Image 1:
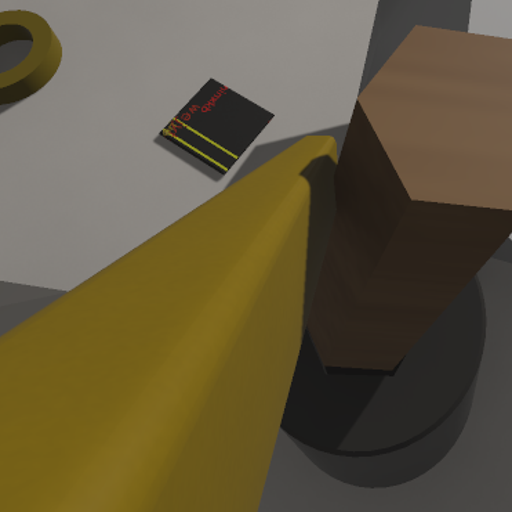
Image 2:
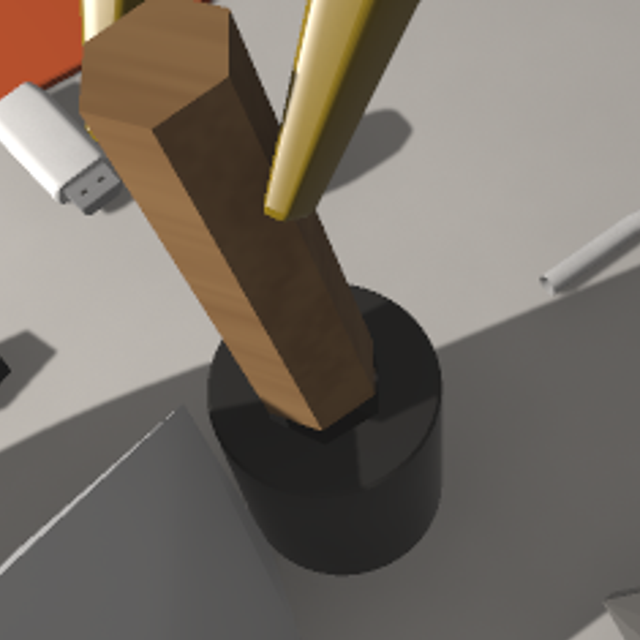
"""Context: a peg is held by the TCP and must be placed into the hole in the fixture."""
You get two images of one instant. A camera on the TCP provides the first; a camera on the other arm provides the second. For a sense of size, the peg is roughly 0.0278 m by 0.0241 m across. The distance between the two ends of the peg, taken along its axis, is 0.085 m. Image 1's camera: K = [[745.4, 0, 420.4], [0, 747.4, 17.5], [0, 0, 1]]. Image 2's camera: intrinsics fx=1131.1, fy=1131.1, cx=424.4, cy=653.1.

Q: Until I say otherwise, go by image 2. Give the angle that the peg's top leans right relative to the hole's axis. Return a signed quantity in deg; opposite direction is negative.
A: -9.8
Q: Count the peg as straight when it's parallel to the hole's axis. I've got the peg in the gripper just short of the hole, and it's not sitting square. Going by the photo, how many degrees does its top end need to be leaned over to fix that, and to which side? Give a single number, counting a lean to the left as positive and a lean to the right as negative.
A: -9.8°
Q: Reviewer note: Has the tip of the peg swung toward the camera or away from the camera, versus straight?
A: The tip has swung 8.8° toward the camera.
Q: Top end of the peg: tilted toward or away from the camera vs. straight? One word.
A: away
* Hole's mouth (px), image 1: (364, 313)
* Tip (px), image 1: (362, 306)
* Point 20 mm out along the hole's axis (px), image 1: (356, 283)
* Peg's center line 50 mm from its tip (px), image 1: (410, 218)
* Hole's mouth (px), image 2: (323, 386)
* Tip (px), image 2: (320, 376)
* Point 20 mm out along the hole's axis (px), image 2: (313, 341)
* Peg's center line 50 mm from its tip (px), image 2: (238, 219)
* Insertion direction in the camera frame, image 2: [0.01, 0.24, 0.97]
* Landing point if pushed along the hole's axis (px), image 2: (323, 387)
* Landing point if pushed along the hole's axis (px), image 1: (363, 313)
